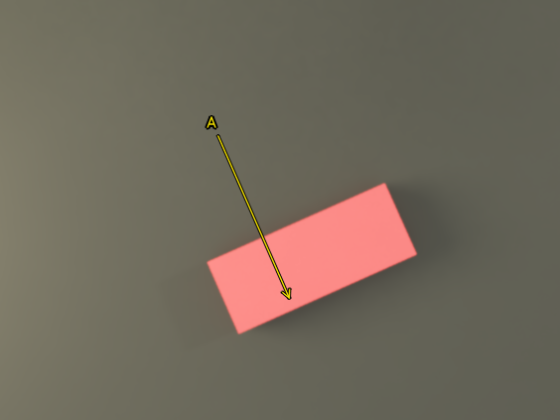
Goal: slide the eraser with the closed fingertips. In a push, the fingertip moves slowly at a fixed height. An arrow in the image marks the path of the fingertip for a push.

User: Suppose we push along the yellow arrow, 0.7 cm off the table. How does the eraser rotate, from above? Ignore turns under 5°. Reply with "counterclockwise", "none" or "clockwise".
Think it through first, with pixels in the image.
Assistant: The push goes from (218, 135) to (289, 297).
In the image, it goes mostly down.
The center of mass is at (311, 257).
The push's line passes left of the center of mass.
Pushing down, left of the center of mass, turns it counterclockwise.
Answer: counterclockwise
